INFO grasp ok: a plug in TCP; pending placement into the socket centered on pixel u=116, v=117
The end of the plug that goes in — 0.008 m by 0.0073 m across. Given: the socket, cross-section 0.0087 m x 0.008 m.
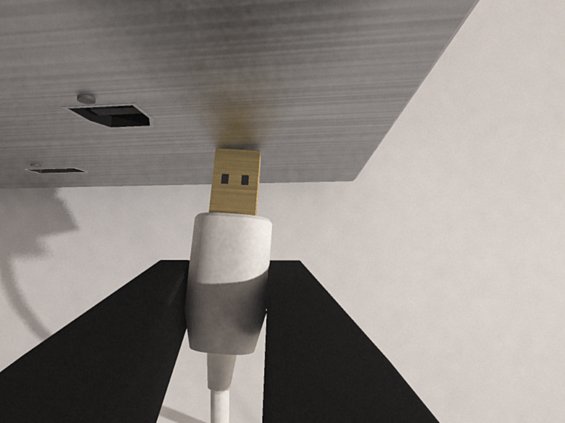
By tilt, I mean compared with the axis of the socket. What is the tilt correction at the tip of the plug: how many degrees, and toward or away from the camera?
3.9° toward the camera
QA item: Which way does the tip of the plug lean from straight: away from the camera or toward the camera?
The tip leans 3.9° away from the camera.
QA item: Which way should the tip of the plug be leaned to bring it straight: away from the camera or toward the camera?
The tip should be leaned 3.9° toward the camera.
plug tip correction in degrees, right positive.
-5.0
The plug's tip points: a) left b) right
b
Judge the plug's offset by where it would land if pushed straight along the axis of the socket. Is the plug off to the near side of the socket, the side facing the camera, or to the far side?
far
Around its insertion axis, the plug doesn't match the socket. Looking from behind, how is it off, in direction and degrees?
Clockwise by 5.3°
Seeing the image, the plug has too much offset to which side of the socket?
The right
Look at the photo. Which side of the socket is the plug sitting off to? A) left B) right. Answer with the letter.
B
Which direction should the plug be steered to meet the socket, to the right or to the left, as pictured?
It should be steered to the left.
